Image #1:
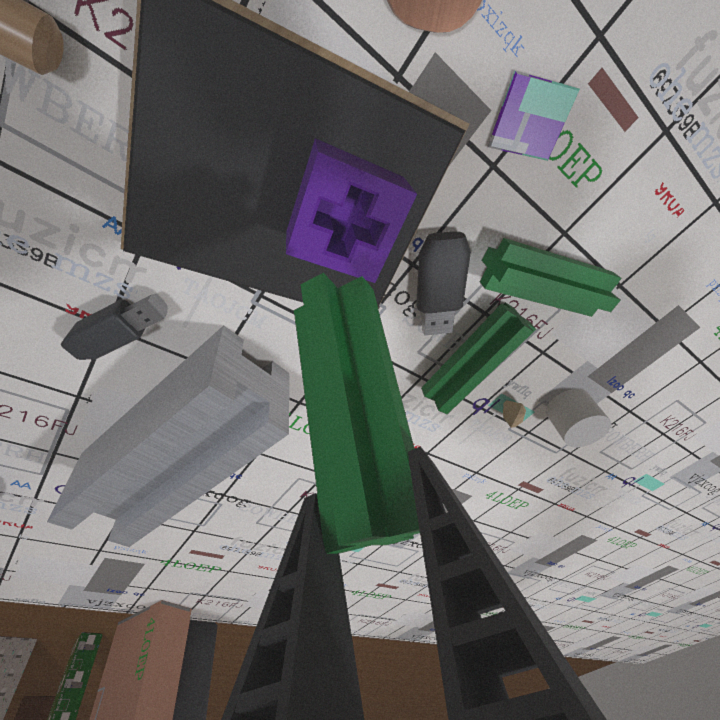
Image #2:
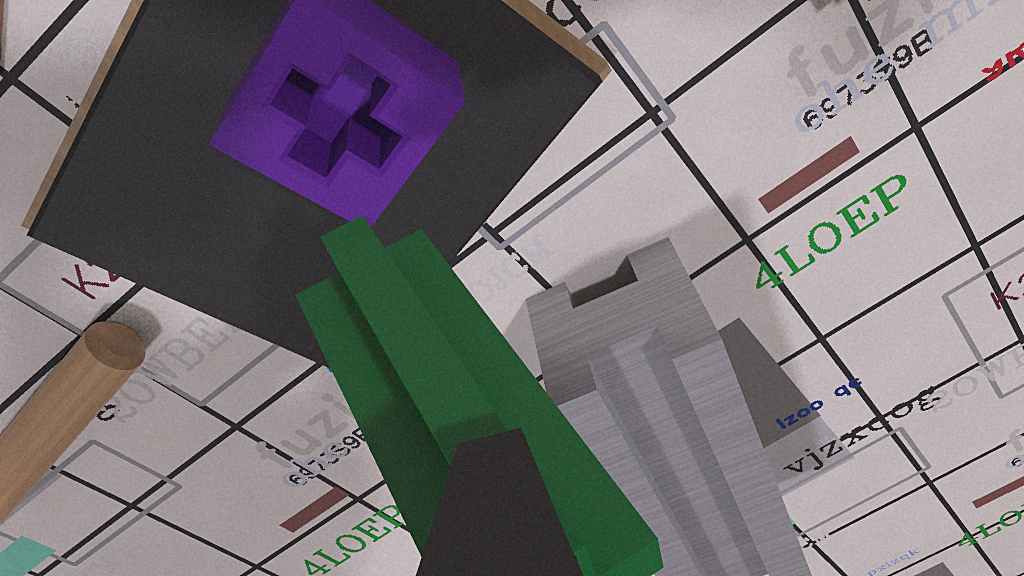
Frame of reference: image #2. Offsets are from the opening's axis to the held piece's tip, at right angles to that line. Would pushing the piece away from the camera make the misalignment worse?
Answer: Yes

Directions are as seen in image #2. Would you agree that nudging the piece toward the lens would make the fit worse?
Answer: No

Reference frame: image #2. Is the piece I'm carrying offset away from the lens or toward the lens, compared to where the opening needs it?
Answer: It's offset away from the lens.

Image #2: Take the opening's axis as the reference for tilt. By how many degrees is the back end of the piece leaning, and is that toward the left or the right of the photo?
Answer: 21°, toward the right.

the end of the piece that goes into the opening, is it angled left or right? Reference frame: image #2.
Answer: left

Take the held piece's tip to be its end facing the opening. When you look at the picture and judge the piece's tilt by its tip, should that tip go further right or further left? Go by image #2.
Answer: The tip should go further right.

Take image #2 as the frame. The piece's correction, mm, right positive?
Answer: -5.9 mm
